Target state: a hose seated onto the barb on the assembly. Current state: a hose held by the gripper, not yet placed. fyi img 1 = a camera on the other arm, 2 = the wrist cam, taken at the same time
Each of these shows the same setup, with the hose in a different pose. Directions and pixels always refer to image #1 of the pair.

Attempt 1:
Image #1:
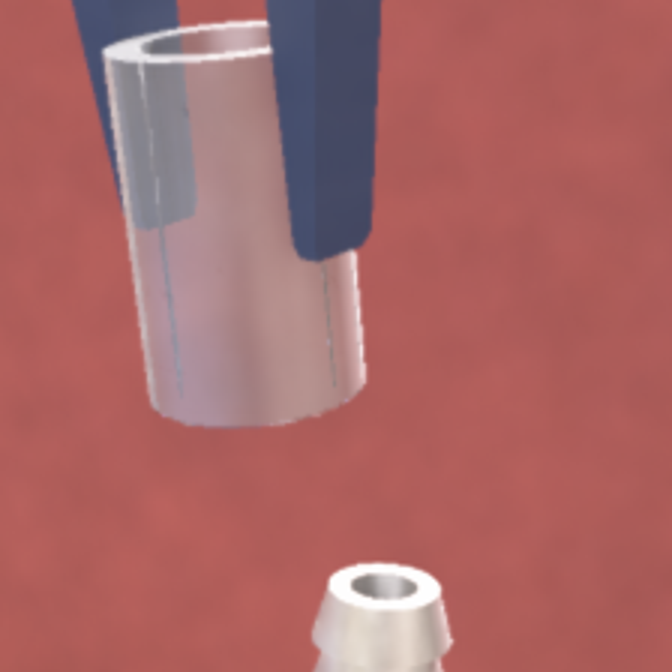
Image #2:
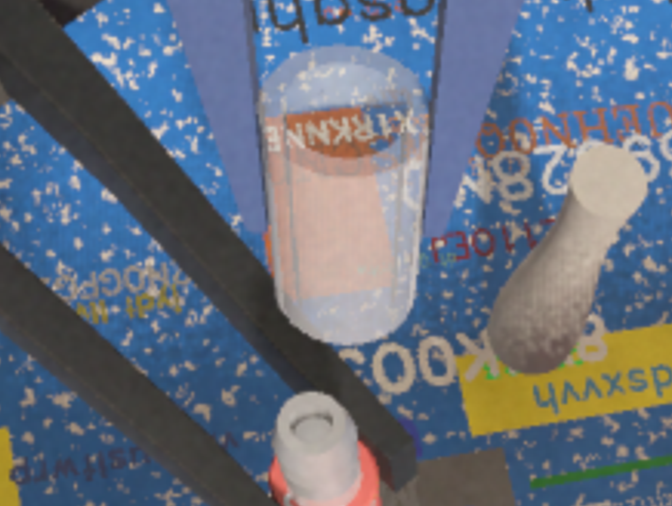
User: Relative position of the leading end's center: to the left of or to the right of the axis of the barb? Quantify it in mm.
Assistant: Left, 12.0 mm
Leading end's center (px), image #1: (257, 389)
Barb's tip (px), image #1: (384, 586)
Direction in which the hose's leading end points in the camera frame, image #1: [0.08, 0.91, 0.40]

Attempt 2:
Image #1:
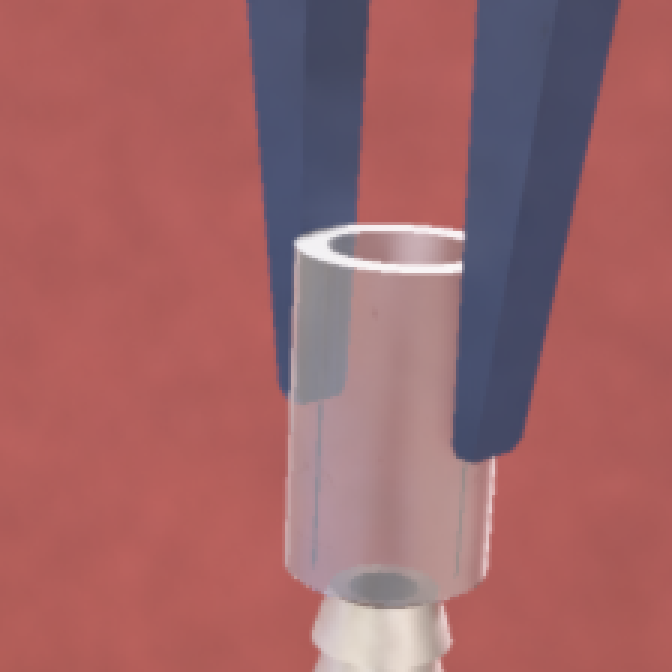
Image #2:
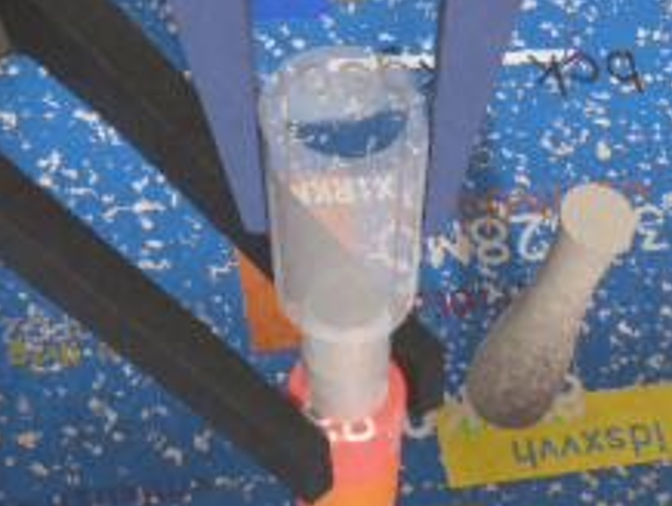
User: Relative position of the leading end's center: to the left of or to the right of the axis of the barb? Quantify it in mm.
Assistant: 0.0 mm
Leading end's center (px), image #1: (385, 564)
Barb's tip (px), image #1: (384, 586)
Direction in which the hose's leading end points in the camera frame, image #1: [-0.04, 0.93, 0.35]

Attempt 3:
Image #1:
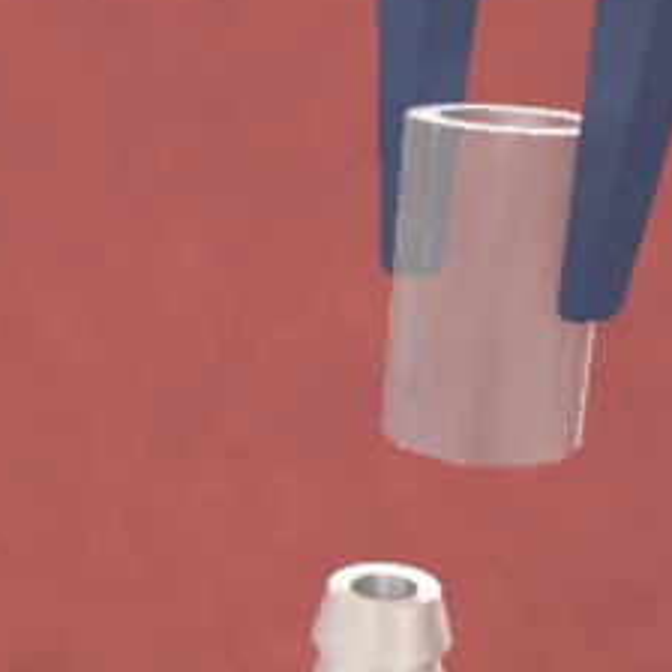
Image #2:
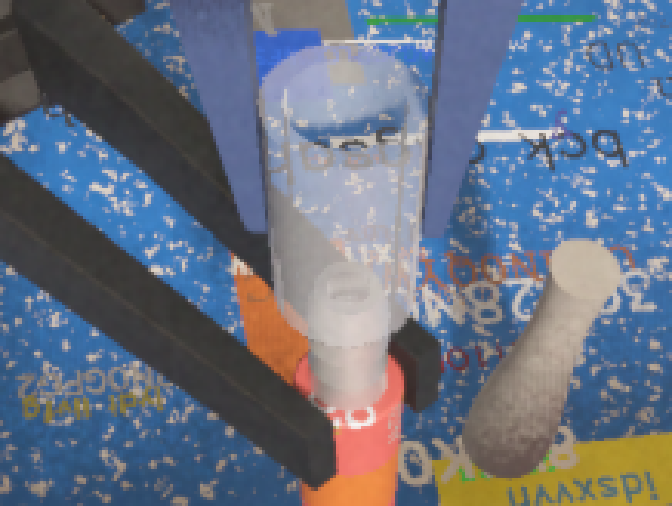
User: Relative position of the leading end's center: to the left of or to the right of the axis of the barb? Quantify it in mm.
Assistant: Right, 8.0 mm
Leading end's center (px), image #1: (480, 436)
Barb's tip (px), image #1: (384, 586)
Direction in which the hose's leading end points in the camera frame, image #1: [-0.06, 0.94, 0.33]

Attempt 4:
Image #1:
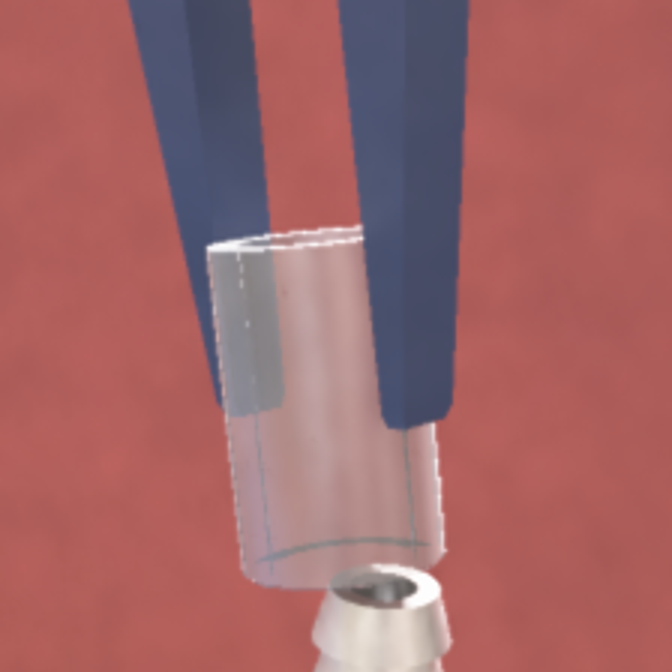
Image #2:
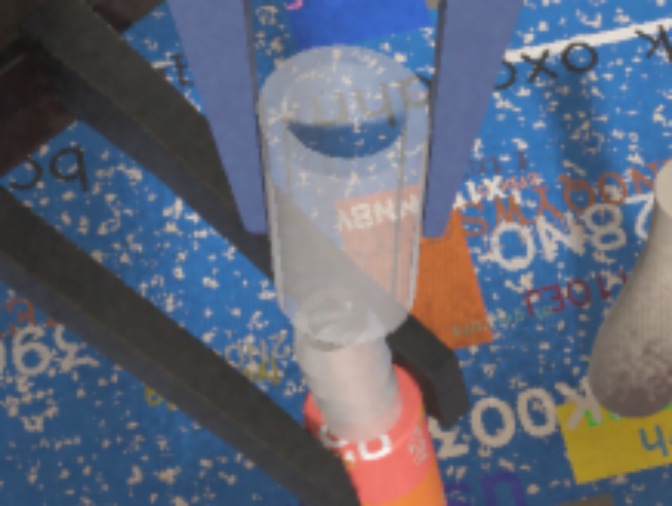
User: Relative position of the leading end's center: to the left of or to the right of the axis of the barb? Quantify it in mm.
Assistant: Left, 3.8 mm
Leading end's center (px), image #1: (343, 562)
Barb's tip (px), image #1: (384, 586)
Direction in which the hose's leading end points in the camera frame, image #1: [0.09, 0.97, 0.22]
